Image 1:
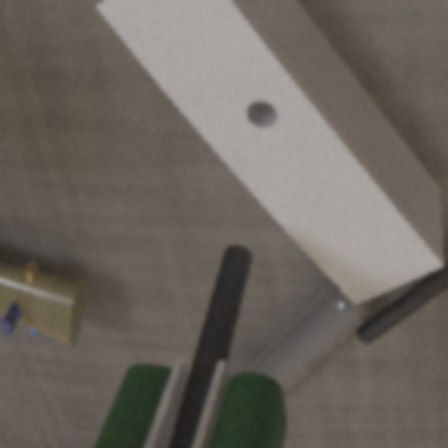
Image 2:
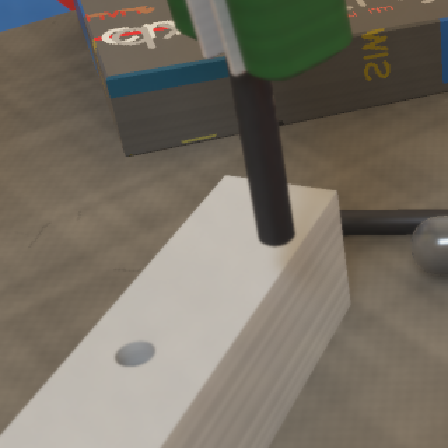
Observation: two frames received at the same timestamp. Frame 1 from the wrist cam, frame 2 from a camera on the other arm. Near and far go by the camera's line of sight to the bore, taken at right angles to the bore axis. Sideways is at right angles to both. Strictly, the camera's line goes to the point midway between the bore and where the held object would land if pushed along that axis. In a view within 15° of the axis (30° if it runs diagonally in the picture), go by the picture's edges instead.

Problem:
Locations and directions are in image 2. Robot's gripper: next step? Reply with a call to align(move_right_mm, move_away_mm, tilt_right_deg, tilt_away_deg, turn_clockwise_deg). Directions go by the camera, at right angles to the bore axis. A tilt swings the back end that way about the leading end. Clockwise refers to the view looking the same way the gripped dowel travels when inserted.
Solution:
align(-21.4, -4.7, 0, 0, 0)
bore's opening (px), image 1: x=261, y=114
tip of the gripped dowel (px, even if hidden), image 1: x=238, y=253
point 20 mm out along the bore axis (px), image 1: x=239, y=186
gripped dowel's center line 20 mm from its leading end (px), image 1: x=215, y=339
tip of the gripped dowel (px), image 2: x=277, y=238
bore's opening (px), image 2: x=135, y=353
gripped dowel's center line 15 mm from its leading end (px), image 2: x=261, y=145
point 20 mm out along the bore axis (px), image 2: x=100, y=233
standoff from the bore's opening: 10.9 mm
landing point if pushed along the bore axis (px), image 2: x=287, y=299
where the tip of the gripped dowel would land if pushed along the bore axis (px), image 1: x=249, y=214
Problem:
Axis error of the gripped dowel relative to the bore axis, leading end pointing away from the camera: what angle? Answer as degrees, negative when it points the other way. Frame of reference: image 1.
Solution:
0
